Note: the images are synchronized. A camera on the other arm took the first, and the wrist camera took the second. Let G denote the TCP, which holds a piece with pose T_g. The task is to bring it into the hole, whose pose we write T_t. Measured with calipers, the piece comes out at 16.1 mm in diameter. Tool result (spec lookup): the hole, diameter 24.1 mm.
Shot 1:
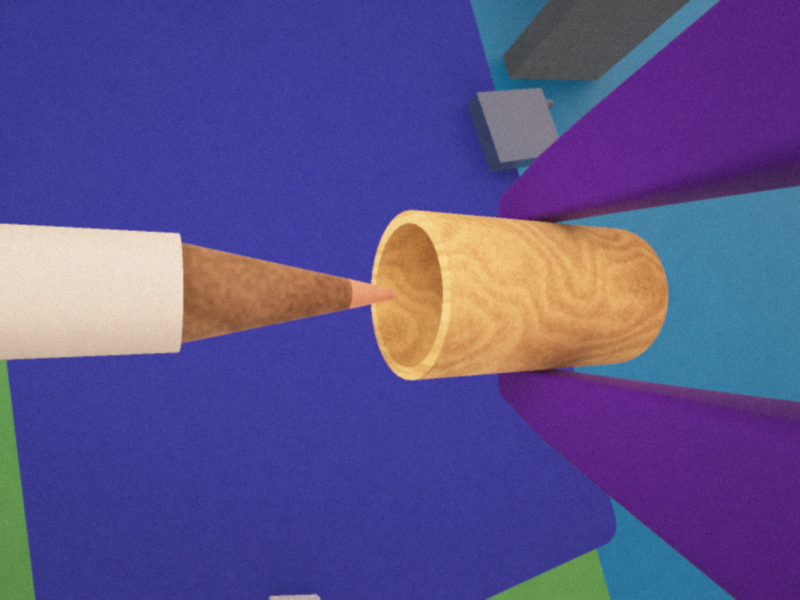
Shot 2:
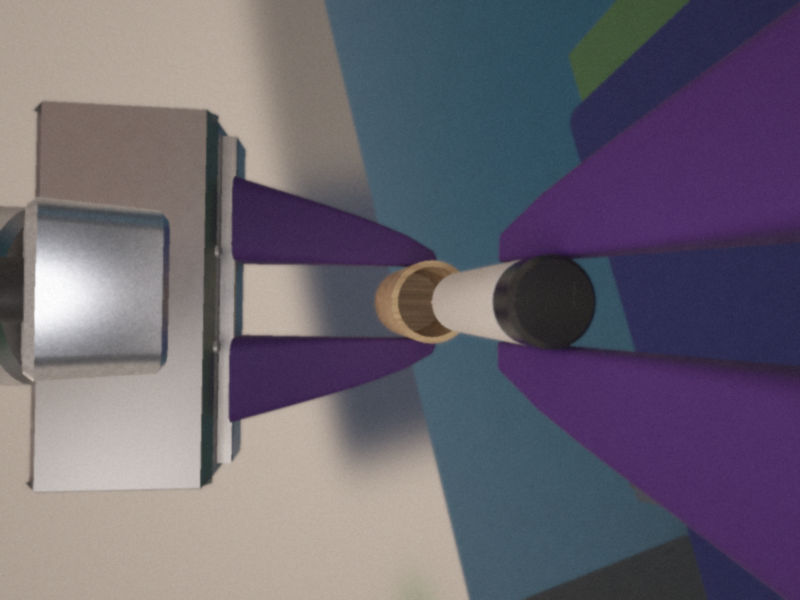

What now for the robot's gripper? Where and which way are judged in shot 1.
It's lined up and straight, so guide it straight in.
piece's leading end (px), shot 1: (393, 294)
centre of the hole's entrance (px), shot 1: (405, 295)
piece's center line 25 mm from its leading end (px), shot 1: (236, 293)
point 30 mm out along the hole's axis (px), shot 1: (216, 294)
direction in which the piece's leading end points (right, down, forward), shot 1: [0.89, 0.00, 0.46]
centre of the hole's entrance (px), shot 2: (432, 301)
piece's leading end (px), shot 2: (433, 302)
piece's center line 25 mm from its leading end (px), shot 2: (453, 302)
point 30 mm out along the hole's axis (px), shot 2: (456, 301)
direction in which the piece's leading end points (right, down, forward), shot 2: [-0.16, 0.01, 0.99]
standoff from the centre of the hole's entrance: 2.3 mm
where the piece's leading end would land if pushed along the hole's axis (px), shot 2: (431, 302)
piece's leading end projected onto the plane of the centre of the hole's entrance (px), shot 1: (405, 294)
